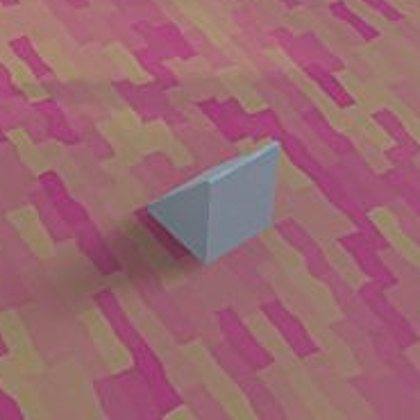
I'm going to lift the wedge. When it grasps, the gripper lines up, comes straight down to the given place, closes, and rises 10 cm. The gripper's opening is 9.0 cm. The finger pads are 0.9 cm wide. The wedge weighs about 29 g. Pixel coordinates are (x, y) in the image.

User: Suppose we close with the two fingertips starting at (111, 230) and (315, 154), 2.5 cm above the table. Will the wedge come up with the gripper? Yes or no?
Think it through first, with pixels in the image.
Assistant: Way in: clear.
The fingers overlap it by 2.1 cm from their tips.
Width at the pads: 3.6 cm
Once gripped, the pads press on it about 10° from head-on.
Weight: about 29 g
Center of mass: (219, 197), 0.5 cm horizontally from the middle of where it's gripped
The pads can hold that.
Answer: Yes
